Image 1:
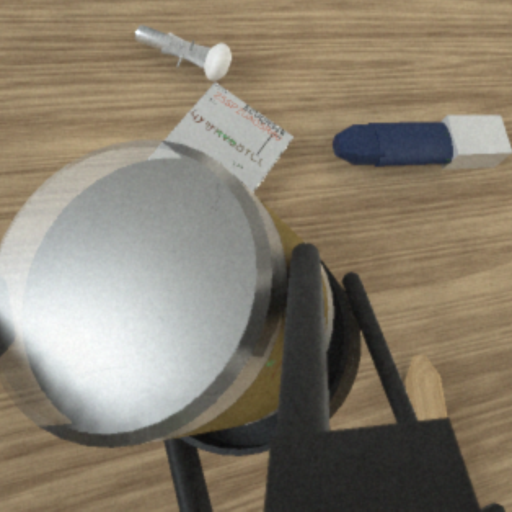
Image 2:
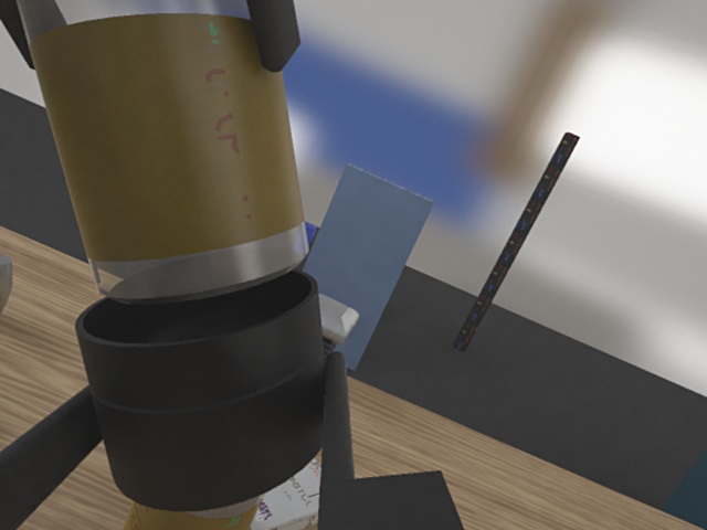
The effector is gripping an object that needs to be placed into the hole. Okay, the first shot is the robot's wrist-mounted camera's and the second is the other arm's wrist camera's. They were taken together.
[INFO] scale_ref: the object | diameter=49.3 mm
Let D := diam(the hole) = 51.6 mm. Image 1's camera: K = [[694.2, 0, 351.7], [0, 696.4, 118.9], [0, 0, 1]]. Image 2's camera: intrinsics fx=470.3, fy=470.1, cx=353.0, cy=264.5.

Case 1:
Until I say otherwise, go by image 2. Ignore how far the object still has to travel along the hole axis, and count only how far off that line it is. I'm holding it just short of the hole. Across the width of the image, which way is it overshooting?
To the right.

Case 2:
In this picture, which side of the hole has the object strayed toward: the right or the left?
It has strayed toward the right.

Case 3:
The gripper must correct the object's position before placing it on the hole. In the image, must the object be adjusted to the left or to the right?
To the left

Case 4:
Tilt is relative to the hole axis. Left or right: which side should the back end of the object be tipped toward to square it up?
Right

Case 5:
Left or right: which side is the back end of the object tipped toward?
Left

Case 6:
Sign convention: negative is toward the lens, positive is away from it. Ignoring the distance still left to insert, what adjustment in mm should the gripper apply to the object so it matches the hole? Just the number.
-3.6
